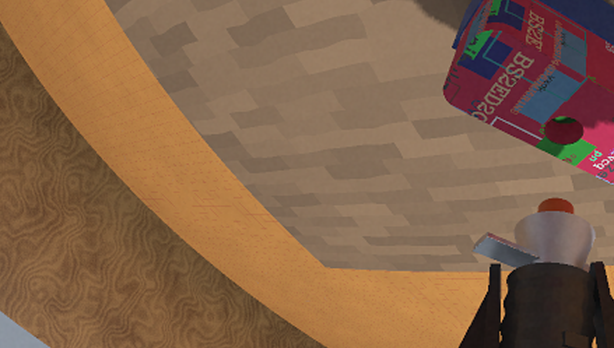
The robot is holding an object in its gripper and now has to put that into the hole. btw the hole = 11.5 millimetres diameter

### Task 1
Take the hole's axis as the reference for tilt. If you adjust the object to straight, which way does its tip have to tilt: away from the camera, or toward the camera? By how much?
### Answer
Toward the camera, 3 degrees
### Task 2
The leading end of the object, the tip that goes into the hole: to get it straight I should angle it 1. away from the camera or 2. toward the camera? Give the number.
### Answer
2
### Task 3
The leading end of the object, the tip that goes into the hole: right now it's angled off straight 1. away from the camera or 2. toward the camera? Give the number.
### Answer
1
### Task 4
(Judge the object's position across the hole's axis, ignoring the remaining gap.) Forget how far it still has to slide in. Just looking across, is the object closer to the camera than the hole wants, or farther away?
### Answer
farther away
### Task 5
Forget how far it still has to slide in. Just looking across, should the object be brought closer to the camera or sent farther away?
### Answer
closer
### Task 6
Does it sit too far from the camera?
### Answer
Yes.
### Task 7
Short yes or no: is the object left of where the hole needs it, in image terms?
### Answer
Yes
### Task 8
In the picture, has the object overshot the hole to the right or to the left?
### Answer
It has overshot to the left.
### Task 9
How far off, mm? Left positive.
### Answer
1.1 mm
